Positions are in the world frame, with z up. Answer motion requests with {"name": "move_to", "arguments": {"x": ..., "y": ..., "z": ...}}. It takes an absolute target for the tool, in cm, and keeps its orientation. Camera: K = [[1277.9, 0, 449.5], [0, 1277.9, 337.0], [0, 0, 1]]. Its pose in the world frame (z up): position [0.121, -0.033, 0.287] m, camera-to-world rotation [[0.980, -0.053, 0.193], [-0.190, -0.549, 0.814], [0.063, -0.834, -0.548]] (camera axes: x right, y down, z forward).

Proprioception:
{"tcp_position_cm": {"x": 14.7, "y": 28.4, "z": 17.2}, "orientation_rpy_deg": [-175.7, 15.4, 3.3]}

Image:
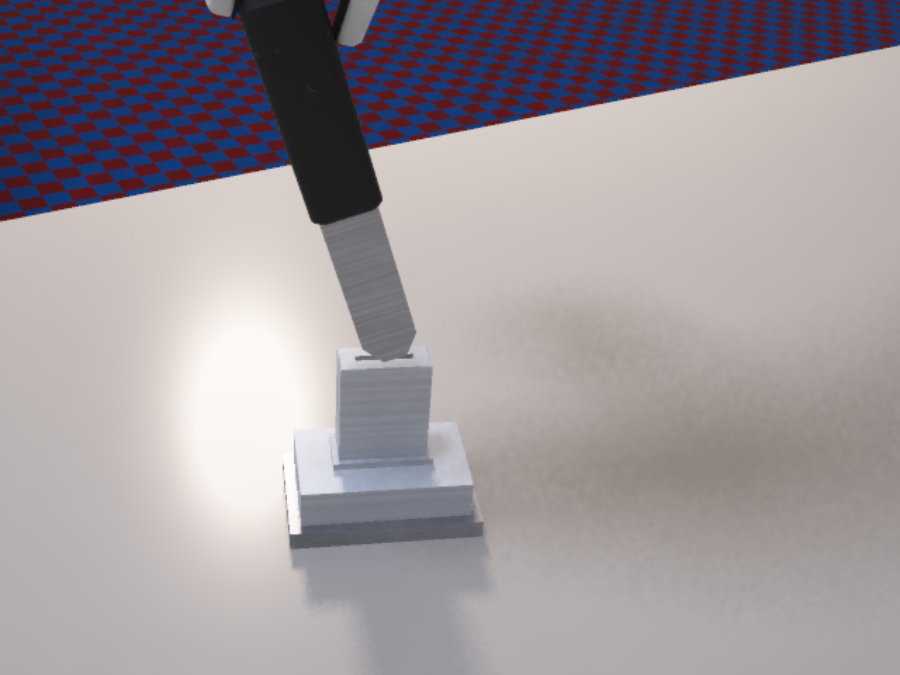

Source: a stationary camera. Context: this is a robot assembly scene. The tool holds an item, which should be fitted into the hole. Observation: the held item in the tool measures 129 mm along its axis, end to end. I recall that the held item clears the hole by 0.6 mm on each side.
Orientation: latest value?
[-175.7, 15.4, 3.3]
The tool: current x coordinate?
14.7 cm
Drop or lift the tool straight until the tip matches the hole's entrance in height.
{"name": "move_to", "arguments": {"x": 14.7, "y": 28.4, "z": 16.9}}
